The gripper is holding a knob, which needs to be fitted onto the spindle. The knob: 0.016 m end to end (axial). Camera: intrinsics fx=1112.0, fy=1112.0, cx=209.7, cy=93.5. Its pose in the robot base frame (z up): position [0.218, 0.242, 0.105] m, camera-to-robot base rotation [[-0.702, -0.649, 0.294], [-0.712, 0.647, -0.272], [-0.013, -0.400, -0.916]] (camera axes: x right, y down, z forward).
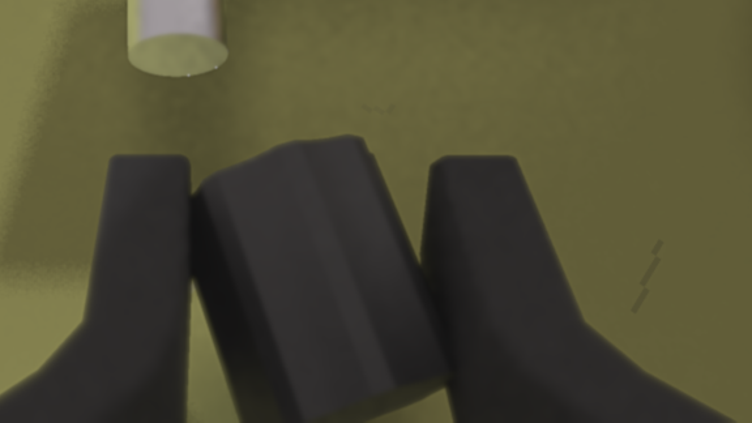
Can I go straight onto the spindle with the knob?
Not yet. Swing the knob's back end 16° left, pivoting on its leading end. Shift the knob 6.3 mm left. Then slide it straight on.

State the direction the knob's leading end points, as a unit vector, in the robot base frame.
[0.90, -0.44, 0.00]

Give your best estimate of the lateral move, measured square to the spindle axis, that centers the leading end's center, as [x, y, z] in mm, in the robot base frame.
[4.3, 4.6, -0.4]

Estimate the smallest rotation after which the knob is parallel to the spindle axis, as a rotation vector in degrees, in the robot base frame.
[0, 0, -16]

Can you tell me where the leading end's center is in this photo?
(272, 182)

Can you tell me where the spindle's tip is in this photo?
(178, 55)

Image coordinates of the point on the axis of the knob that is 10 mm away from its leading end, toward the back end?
(324, 319)

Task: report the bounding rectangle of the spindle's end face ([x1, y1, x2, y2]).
[128, 33, 227, 76]

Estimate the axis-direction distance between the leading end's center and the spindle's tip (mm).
10.1

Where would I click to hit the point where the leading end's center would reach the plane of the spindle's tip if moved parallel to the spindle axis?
(264, 50)

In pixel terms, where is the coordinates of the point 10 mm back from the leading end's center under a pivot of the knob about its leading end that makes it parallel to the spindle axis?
(281, 327)
